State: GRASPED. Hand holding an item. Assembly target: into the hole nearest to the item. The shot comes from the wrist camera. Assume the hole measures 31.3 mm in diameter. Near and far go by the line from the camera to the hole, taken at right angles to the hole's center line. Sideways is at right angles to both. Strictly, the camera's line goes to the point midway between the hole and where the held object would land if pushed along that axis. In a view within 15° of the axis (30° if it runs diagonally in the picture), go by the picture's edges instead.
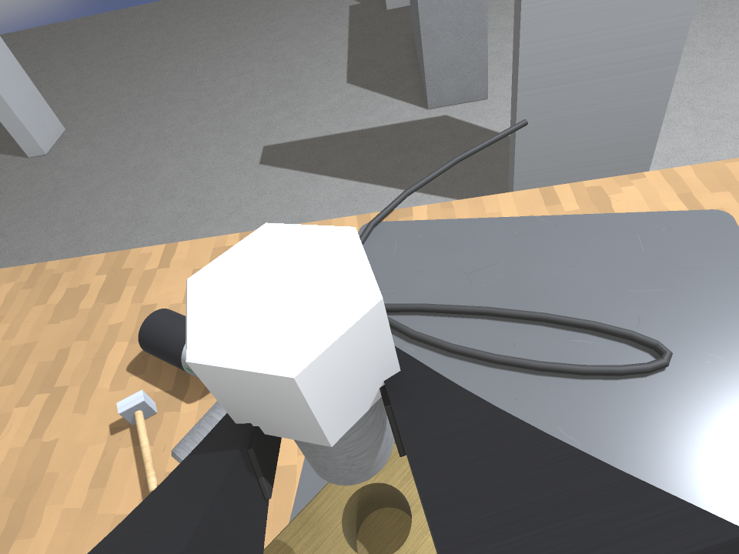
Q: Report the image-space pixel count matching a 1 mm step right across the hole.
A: 2.3
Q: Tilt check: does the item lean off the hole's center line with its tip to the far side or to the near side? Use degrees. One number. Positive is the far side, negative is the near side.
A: 0
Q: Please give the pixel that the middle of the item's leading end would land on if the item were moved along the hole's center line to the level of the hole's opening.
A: [382, 507]
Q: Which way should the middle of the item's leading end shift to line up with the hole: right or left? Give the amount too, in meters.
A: 0.0043 m left
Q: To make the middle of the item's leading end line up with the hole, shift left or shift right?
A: left
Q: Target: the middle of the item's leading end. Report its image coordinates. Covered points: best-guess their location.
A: [351, 442]
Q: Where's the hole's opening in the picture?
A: [376, 518]
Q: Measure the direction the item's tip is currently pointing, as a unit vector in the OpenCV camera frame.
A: [0.18, 0.67, 0.72]
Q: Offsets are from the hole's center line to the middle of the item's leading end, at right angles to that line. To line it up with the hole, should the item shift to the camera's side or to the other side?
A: the camera's side
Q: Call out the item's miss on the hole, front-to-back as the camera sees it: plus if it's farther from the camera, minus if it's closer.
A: +2.8 mm
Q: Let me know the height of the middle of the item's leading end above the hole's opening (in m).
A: 0.0678
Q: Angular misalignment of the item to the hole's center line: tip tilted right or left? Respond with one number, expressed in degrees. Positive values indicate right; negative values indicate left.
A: 0
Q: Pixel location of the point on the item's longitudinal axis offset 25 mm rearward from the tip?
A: [334, 408]
